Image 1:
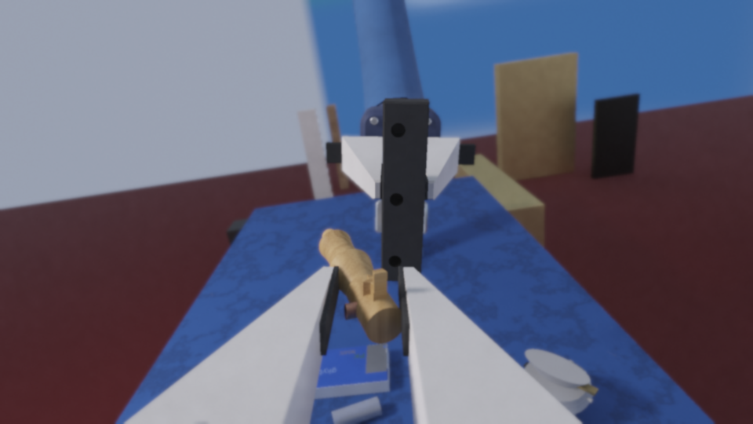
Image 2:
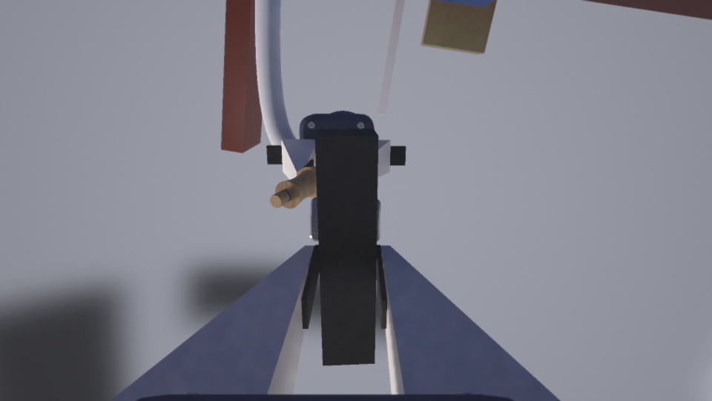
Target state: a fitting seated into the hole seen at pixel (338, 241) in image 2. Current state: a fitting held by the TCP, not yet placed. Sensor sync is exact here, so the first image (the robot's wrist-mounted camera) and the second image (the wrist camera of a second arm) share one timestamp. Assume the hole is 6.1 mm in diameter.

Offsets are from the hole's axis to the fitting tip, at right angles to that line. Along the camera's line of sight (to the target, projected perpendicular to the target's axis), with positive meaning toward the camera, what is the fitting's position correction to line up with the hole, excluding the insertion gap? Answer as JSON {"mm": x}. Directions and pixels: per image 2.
{"mm": -2.6}
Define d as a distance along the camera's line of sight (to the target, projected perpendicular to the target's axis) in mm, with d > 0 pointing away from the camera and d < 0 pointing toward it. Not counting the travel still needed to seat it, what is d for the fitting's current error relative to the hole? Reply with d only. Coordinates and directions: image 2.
-2.6
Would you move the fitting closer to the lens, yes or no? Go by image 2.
No
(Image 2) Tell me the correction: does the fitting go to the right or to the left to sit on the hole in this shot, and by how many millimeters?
To the right, 27.1 millimeters
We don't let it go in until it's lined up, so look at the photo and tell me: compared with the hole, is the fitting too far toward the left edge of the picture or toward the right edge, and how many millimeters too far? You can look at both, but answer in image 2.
Toward the left edge, 27.1 mm
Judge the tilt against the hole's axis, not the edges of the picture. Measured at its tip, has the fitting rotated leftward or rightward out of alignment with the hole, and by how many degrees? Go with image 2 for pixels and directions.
Leftward, 25°
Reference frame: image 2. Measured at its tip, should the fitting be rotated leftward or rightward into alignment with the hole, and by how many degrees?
Rightward, 25°
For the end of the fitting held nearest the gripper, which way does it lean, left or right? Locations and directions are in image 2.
right
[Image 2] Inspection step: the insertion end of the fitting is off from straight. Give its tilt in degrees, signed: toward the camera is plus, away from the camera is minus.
-7°
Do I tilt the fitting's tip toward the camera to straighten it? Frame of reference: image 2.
Yes.
